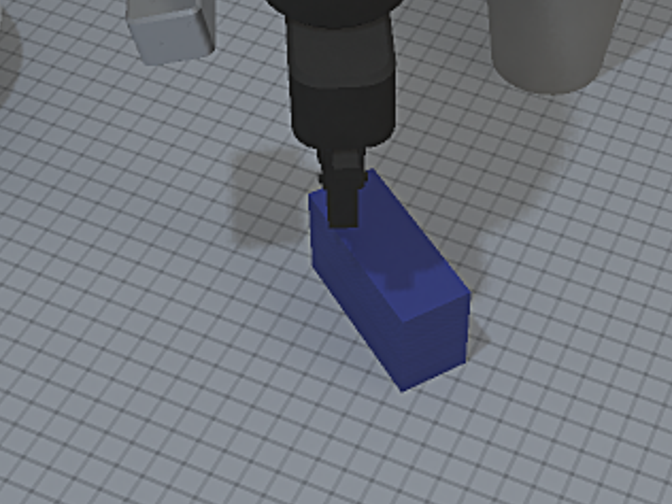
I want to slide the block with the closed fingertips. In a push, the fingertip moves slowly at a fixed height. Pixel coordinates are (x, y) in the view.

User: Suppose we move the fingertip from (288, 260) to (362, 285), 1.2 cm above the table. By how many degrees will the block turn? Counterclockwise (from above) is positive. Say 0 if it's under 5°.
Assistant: -25
